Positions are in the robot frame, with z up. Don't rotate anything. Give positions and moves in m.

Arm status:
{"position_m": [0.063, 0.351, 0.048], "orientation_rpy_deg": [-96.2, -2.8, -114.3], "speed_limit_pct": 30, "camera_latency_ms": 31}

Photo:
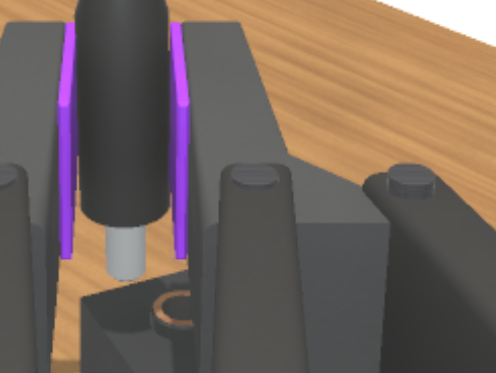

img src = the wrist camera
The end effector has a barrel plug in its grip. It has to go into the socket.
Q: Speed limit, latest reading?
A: 30%
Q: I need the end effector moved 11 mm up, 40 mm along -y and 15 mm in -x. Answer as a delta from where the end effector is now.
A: [-0.015, -0.040, 0.011]
